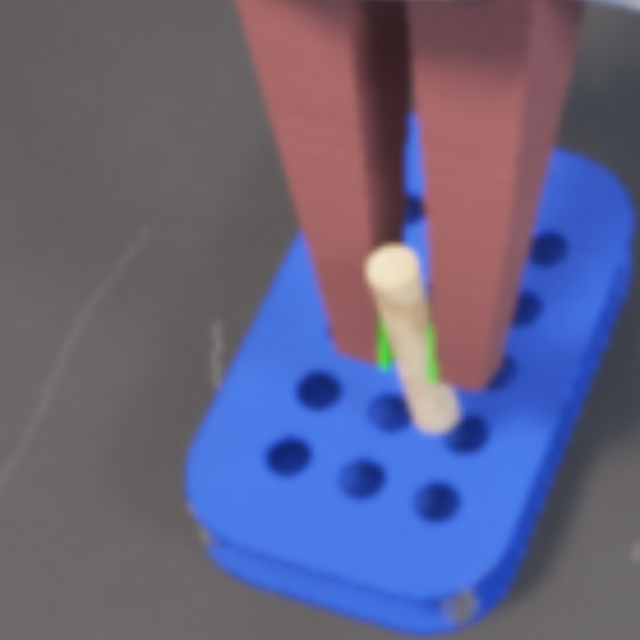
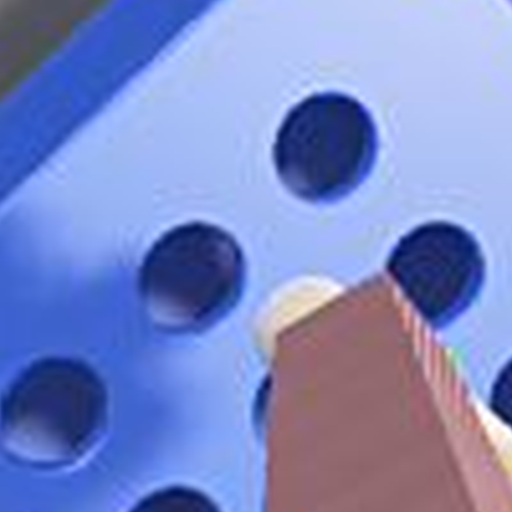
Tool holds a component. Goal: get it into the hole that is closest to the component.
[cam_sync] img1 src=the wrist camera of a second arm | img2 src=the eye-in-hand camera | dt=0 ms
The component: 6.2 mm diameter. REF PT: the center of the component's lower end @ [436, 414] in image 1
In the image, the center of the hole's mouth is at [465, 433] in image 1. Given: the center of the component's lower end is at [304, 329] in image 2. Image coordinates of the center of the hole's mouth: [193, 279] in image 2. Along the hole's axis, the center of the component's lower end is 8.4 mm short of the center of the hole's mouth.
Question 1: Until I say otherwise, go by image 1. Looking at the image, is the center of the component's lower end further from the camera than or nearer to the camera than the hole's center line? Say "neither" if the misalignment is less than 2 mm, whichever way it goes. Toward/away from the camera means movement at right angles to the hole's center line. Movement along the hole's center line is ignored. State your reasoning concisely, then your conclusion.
Image 1: tip at [436, 414], hole at [465, 433]
Image 2: tip at [304, 329], hole at [193, 279]
Let g be the gap along the axis, d the offset away from image 1's camera, and s the offset to the right in image 1
s ≈ -3.8 mm
In image 1 it looks 3.2 mm out along the axis: 0.47 g + 0.89 d + 0.01 s = 3.2
In image 2 it looks -1.9 mm across the axis (down is positive): 0.95 d + 0.32 s = -1.9
Solving: g = 8.3 mm, d = -0.7 mm
Final answer: neither
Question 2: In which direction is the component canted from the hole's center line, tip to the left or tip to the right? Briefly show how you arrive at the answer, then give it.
Tip at [436, 414]
30 mm back along its center line: [400, 294]
If it were straight, that would be at [423, 304]
The difference has a component of 21.9 px to the left
At about 7.85 px/mm, that's 21.9 / 7.85 = 2.8 mm
Its tail end leans asin(2.8 / 30) = 5° that way, so its tip points to the right
Final answer: Right
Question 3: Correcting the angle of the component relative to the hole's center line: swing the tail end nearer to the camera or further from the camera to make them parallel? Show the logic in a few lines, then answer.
Tip at [436, 414]
30 mm back along its center line: [400, 294]
If it were straight, that would be at [423, 304]
The difference has a component of 12.9 px further from the camera
At about 6.58 px/mm, that's 12.9 / 6.58 = 2.0 mm
Its tail end leans asin(2.0 / 30) = 4° that way, so its tip points nearer to the camera
Final answer: Nearer
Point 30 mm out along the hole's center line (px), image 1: [455, 329]
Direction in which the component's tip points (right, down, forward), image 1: [0.05, 0.58, 0.81]
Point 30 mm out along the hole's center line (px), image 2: [401, 455]
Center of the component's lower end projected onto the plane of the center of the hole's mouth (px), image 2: [251, 287]
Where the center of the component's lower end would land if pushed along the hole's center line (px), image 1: [439, 441]
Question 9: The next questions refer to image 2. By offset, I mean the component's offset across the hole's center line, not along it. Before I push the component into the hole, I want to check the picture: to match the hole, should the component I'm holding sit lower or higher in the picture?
higher
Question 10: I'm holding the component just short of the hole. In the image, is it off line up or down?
down
